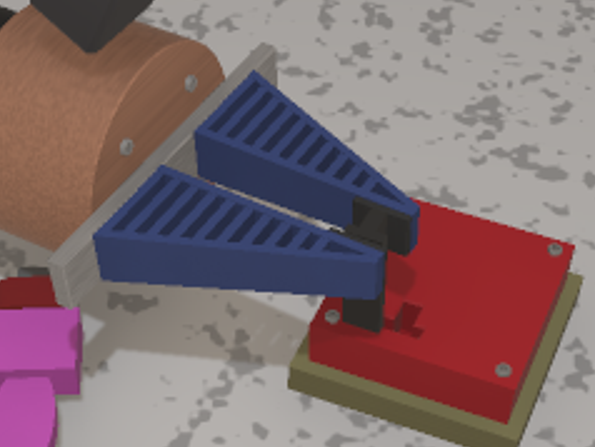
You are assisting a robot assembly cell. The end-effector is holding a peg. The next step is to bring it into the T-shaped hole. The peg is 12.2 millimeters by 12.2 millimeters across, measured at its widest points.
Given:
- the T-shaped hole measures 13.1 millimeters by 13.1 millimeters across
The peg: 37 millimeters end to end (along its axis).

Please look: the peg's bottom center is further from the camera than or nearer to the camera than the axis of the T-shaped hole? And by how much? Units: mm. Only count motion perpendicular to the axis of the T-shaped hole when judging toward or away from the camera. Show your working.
Bottom at (368, 314), T-shaped hole at (405, 316)
Gap along the axis ≈ 2.6 mm
Pushed straight in, it lands at (367, 320)
Its miss has a component of 7.3 px nearer to the camera
Scale that way ≈ 2.36 px/mm
Offset = 7.3 / 2.36 = 3.1 mm
=> 3.1 mm nearer

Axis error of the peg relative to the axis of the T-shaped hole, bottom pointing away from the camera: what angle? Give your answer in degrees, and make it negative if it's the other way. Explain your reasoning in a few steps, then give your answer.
Bottom at (368, 314)
30 mm back along its center line: (370, 242)
If it were straight, that would be at (374, 243)
The difference has a component of 0.6 px further from the camera
At about 2.41 px/mm, that's 0.6 / 2.41 = 0.2 mm
Its back end leans asin(0.2 / 30) = 0° that way
=> 0

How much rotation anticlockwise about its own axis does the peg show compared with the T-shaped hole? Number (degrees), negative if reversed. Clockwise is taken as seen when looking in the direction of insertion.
-3
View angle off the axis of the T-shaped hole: 43°
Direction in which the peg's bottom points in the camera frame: [0.03, 0.61, 0.79]
